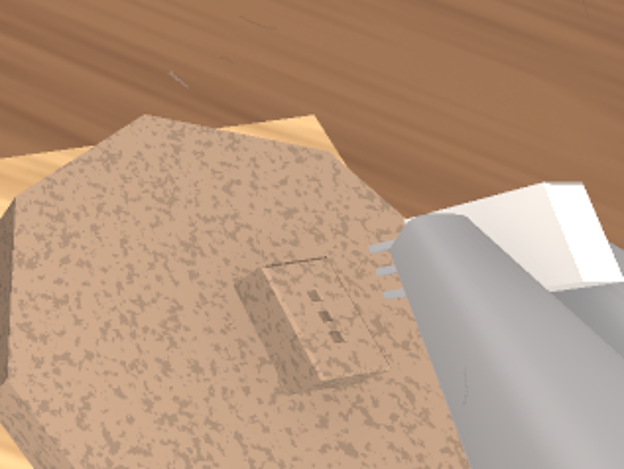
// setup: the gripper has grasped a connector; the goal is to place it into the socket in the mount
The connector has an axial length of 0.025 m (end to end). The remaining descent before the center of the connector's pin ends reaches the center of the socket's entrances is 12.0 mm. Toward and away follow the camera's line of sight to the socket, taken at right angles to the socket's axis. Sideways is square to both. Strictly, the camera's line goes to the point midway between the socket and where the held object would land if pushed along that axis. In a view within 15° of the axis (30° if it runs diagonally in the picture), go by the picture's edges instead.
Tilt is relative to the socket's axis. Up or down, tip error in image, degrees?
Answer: Up 11°
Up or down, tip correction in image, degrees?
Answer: Down 11°
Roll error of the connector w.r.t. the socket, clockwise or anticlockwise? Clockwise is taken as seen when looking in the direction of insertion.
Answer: clockwise
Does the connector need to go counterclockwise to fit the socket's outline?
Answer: Yes
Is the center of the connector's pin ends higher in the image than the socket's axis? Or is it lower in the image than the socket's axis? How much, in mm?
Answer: 1.2 mm higher
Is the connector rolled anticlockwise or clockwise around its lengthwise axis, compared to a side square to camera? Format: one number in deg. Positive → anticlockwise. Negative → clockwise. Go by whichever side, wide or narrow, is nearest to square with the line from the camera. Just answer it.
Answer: -10
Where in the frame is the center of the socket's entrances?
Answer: (325, 315)
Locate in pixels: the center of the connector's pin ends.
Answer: (379, 272)
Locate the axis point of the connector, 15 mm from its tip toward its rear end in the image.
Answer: (489, 249)
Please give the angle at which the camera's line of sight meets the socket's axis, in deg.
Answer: 37
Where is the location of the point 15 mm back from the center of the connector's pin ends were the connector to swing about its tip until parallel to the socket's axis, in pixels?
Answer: (472, 220)
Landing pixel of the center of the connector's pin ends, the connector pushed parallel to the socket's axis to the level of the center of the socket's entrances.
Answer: (320, 305)
